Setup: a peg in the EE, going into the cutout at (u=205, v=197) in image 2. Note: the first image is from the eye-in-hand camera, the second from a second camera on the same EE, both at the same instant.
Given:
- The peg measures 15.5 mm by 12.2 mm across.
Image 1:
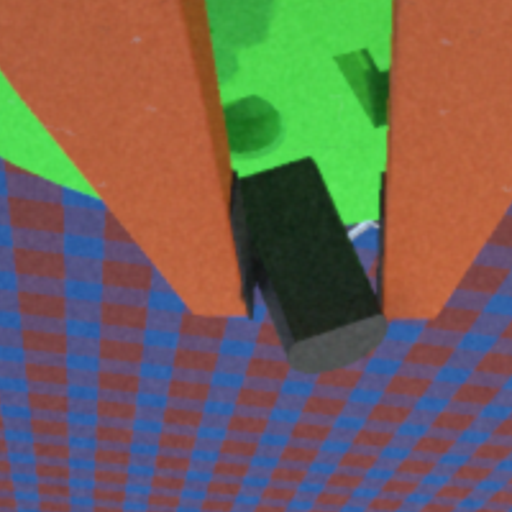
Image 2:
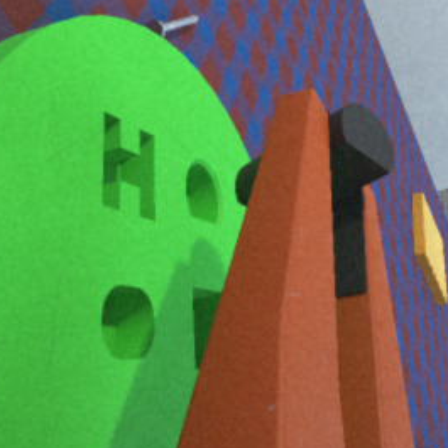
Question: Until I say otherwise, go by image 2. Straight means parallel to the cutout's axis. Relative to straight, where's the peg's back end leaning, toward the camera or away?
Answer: It's leaning toward the camera.

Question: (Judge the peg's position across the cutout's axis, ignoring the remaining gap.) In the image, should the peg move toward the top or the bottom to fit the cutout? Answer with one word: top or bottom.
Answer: top

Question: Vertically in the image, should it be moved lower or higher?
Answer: Higher

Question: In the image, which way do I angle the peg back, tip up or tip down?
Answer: Tip up

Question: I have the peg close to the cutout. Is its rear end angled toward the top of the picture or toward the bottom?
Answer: Top

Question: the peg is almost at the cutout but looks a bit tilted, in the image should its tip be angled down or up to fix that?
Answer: its tip should be angled up.

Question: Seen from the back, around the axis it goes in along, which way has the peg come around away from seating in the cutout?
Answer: Clockwise

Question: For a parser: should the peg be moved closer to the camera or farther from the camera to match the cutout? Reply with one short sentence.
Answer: It should be moved farther from the camera.

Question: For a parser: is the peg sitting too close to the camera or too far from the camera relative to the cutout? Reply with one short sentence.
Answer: It is too close to the camera.
